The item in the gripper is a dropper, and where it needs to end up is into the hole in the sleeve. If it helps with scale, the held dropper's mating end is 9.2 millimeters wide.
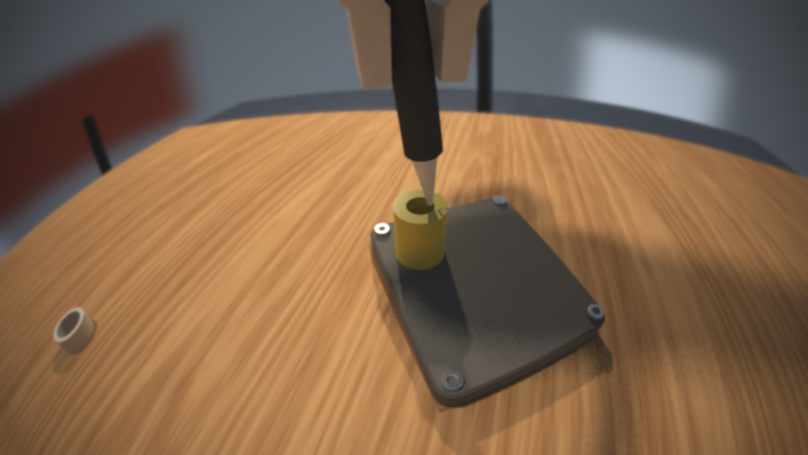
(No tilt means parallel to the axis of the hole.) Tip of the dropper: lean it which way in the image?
Left
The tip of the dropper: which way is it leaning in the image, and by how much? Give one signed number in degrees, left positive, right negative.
-7°
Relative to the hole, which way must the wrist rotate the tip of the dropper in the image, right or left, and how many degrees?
Left, 7 degrees
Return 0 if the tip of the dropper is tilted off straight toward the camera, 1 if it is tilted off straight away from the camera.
0
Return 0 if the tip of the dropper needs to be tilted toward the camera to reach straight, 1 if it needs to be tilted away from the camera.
1
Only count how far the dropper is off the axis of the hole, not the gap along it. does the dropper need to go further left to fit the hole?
yes
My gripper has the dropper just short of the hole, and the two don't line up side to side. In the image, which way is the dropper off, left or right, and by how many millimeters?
Right, 3.5 mm
